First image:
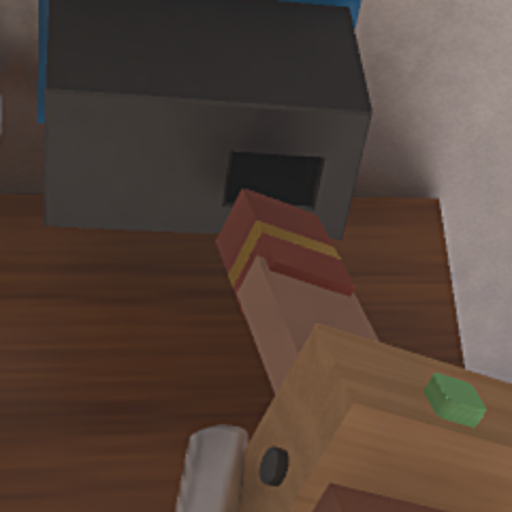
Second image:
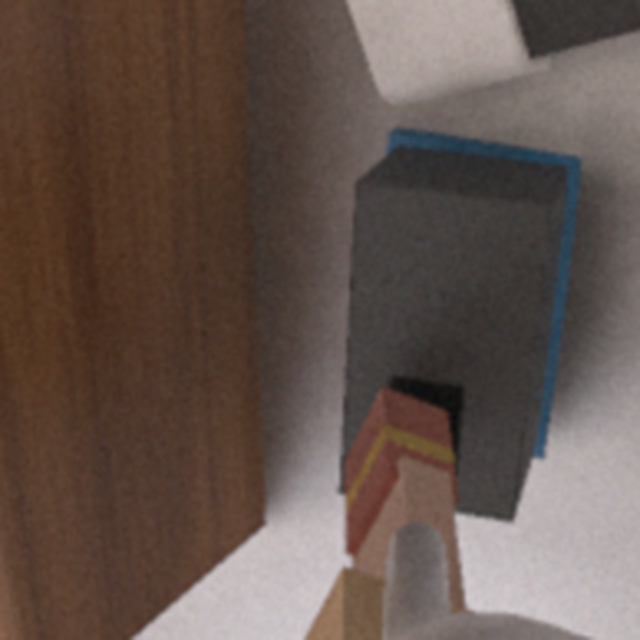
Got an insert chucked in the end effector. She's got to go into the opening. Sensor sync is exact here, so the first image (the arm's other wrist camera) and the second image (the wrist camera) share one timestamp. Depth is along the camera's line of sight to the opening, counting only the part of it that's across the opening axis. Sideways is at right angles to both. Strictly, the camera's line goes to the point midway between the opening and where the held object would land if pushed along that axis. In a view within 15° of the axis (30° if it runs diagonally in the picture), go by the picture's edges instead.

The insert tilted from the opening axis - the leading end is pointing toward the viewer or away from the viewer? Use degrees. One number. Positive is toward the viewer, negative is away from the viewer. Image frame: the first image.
-13
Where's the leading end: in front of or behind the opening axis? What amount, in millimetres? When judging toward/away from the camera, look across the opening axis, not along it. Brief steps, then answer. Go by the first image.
The first image: leading end at (259, 211), opening at (273, 182)
The second image: leading end at (393, 418), opening at (423, 427)
Let g be the gap along the axis, d the offset away from the first image's camera, and s the offset to the right in the first image
s ≈ -2.3 mm
In the first image it looks 3.7 mm out along the axis: 0.66 g + 0.75 d + 0.01 s = 3.7
In the second image it looks -3.7 mm across the axis (right is positive): -0.84 d + 0.54 s = -3.7
Solving: g = 2.3 mm, d = 2.9 mm
=> 2.9 mm behind
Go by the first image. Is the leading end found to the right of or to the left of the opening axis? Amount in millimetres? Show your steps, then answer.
Leading end at (259, 211), opening at (273, 182)
Gap along the axis ≈ 2.3 mm
Pushed straight in, it lands at (258, 200)
Its miss has a component of 17.3 px to the left
Scale that way ≈ 7.35 px/mm
Offset = 17.3 / 7.35 = 2.4 mm
=> 2.4 mm left
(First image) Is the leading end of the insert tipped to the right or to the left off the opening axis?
left
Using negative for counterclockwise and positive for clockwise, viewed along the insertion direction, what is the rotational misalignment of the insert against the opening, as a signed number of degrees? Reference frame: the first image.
+21°
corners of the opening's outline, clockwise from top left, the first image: (233, 154), (321, 159), (311, 208), (225, 204)
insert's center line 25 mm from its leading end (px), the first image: (303, 309)
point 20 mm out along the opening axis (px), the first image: (287, 288)
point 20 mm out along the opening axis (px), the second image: (387, 497)
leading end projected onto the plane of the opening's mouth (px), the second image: (397, 411)
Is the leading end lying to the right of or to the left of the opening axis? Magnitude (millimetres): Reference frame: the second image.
3.8 mm left
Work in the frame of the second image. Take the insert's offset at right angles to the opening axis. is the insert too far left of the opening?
yes
